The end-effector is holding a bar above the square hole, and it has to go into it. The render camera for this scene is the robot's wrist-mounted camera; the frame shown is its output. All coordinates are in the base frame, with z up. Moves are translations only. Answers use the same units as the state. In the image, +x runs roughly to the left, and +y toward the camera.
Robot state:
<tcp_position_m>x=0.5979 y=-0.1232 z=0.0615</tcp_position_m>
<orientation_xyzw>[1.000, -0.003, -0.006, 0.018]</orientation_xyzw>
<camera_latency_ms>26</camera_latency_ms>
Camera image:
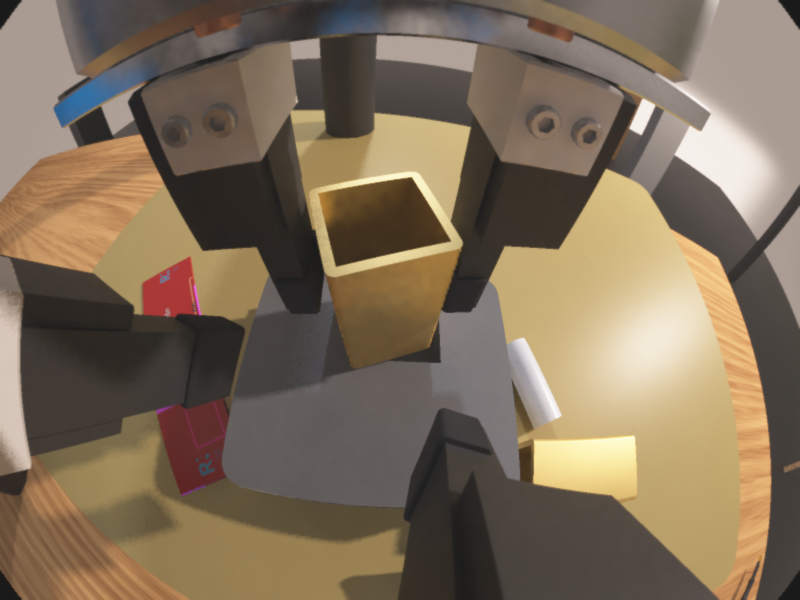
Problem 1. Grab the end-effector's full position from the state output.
x=0.5979 y=-0.1232 z=0.0615

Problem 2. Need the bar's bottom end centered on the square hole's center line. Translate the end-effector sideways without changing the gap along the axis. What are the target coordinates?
x=0.5907 y=-0.1239 z=0.0615

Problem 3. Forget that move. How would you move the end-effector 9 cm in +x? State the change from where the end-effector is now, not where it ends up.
x=0.0900 y=0.0000 z=0.0000
